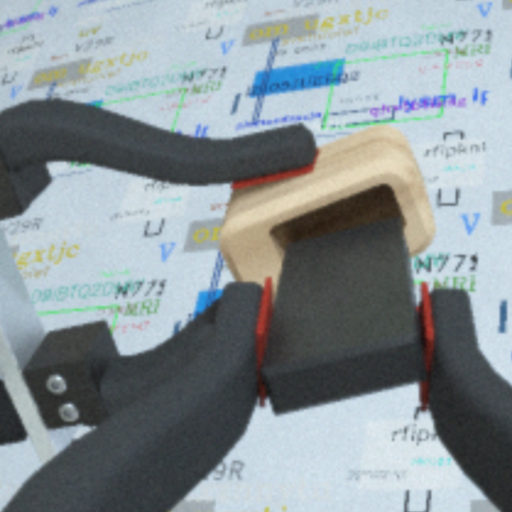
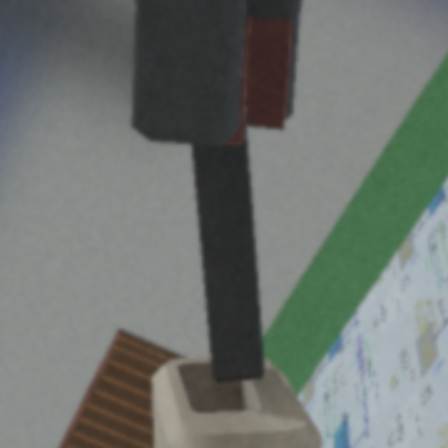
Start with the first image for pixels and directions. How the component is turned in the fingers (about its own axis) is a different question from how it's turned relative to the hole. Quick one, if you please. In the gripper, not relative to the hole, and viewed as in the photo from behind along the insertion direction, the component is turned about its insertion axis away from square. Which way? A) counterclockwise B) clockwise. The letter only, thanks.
A
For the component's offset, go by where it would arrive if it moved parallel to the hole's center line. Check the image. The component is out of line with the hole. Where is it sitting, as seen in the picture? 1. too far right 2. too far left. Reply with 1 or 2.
1
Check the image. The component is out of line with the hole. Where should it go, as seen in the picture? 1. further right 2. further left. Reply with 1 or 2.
2
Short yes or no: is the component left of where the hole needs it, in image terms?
No
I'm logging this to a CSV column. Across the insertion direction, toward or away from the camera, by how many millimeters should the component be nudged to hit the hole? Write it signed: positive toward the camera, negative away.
2.7
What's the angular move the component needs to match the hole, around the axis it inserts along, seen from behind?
7 degrees counterclockwise
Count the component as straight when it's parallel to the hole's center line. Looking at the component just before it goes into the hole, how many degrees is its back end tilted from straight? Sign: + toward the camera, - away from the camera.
+4°
